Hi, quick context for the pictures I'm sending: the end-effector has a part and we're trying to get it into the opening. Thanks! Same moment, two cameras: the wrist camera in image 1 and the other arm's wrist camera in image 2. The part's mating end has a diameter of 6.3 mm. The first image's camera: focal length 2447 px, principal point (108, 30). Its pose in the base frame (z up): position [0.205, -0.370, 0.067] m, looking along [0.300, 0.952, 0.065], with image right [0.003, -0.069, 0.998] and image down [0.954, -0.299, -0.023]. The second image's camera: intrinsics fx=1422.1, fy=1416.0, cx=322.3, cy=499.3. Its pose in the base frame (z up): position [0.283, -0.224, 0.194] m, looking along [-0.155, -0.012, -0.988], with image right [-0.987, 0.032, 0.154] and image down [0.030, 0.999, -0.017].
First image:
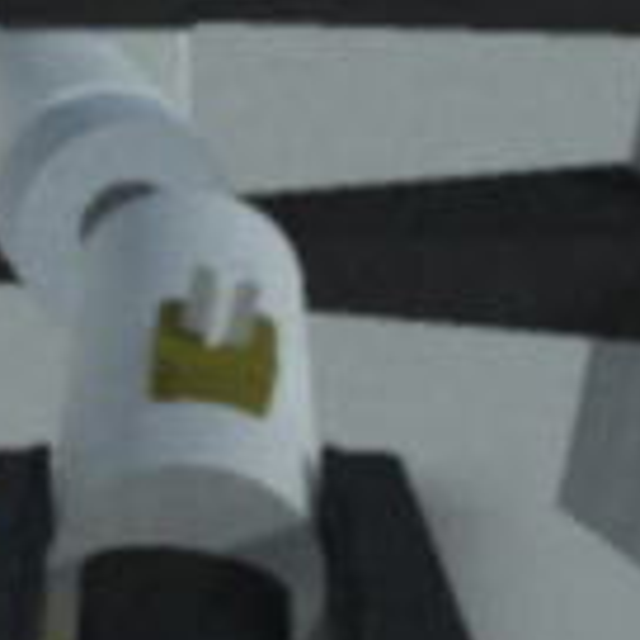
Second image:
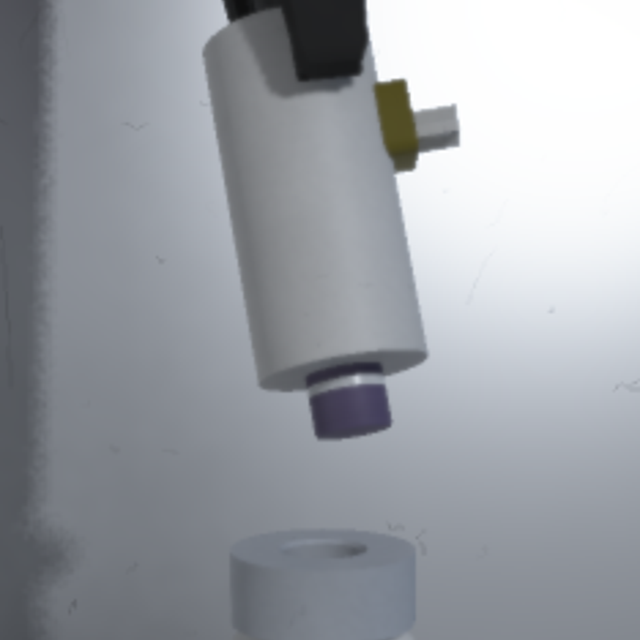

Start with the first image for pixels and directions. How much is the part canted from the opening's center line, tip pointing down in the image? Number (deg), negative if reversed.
-7
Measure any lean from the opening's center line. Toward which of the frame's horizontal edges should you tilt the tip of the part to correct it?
Toward the bottom edge
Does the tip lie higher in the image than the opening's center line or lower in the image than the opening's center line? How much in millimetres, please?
Higher, 2.4 mm
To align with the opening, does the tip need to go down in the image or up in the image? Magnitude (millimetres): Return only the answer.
Down, 2.4 mm
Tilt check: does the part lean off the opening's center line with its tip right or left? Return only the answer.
Right
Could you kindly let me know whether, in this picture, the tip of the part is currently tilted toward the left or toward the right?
The tip is tilted toward the right.
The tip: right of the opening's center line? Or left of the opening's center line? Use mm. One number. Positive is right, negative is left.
0.9
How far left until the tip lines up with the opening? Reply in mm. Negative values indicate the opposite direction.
0.9
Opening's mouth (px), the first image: (127, 230)
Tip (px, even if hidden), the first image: (185, 250)
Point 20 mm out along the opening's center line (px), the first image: (224, 356)
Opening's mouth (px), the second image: (322, 548)
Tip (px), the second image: (354, 432)
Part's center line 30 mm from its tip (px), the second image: (291, 76)
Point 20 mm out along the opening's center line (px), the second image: (322, 302)
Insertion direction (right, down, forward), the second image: [0.00, 0.98, 0.19]
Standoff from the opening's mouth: 9.7 mm
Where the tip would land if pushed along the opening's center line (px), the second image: (353, 550)
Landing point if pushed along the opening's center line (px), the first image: (141, 194)
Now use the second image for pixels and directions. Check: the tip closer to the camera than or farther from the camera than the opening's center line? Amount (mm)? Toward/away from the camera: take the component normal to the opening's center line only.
Closer, 0.5 mm
